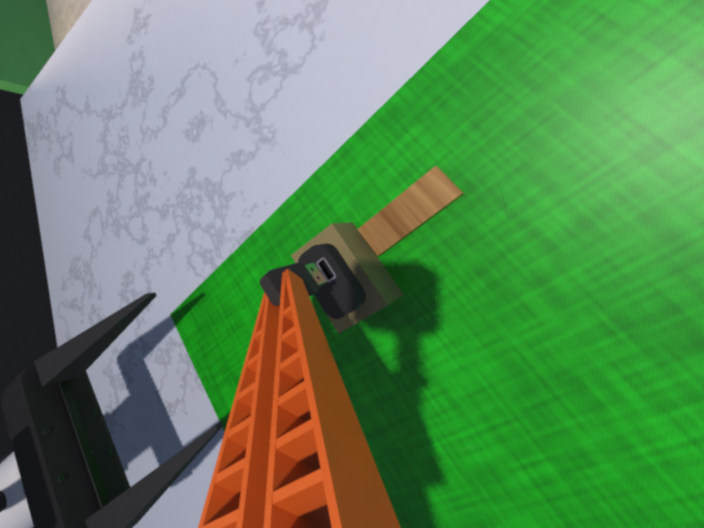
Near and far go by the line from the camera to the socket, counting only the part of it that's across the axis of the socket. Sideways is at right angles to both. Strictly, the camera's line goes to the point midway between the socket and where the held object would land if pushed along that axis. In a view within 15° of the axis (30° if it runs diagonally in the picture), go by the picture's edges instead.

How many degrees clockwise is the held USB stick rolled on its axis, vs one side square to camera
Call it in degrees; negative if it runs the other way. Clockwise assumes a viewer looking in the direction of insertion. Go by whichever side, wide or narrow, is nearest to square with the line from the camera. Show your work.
Across its tip, its midline runs from (311,264) to (324,283)
Square to the camera, that would run from (313,263) to (321,285)
So it's rolled about 18° anticlockwise
So: -18

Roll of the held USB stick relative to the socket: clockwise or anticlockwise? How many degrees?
4 degrees anticlockwise

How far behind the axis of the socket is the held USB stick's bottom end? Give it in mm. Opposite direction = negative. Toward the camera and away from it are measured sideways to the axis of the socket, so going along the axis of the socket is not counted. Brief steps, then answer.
Tip at (317,274), socket at (326,269)
Gap along the axis ≈ 39.5 mm
Pushed straight in, it lands at (347,265)
Its miss has a component of 22.1 px toward the viewer
Scale that way ≈ 1.46 px/mm
Offset = 22.1 / 1.46 = 15.1 mm
So: -15.1

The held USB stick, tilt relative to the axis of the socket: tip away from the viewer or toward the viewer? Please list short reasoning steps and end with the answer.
If it were straight, the held USB stick would be seen about 29° from end-on
It's seen about 31° from end-on
Its back end leans 31 - 29 = 2° away from the viewer, so its tip points toward the viewer
So: toward

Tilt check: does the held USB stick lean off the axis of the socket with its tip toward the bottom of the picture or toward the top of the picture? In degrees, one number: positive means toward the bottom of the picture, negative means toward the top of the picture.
-1
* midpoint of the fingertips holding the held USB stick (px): (283,283)
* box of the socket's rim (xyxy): [317, 259, 334, 280]
